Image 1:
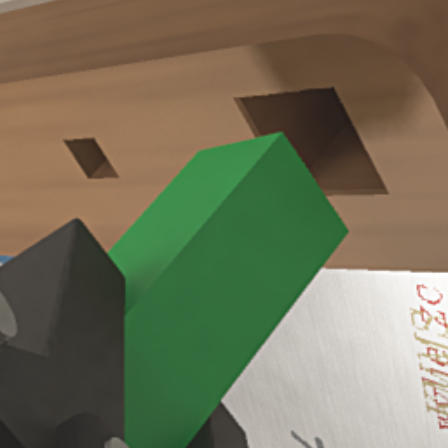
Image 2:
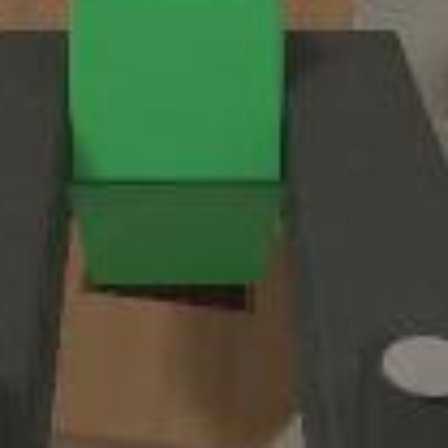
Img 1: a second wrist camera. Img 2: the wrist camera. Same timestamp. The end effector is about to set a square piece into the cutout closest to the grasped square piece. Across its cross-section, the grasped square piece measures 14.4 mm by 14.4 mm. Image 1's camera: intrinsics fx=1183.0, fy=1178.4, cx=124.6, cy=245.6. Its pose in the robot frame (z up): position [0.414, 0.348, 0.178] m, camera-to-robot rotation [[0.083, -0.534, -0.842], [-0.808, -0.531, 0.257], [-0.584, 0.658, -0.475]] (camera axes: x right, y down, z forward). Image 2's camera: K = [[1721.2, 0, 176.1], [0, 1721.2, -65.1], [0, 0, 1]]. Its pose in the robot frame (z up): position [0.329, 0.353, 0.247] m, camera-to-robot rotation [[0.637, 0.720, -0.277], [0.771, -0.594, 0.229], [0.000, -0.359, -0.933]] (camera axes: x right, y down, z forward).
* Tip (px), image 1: [274, 187]
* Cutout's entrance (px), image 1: [309, 144]
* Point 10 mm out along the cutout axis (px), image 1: [265, 198]
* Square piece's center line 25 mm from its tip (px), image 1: [149, 337]
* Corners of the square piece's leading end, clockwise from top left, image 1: [204, 150], [283, 133], [346, 226], [265, 236]
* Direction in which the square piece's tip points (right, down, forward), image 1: [0.58, -0.66, 0.47]
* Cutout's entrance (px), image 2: [176, 220]
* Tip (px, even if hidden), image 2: [176, 201]
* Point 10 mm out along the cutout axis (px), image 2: [176, 196]
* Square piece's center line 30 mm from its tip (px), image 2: [176, 110]
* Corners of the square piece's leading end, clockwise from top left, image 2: [100, 126], [252, 126], [255, 279], [97, 279]
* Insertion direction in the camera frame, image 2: [0.00, 0.36, 0.93]
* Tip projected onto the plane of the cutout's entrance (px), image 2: [176, 220]
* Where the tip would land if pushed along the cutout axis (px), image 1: [309, 144]
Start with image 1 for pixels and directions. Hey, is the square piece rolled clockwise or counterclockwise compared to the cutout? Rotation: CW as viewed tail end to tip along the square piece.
Counterclockwise
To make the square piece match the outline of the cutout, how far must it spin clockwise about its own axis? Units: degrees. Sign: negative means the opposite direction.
+6.9
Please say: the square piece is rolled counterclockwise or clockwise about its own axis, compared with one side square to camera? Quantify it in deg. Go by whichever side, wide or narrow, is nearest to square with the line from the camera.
Clockwise, 26.8°
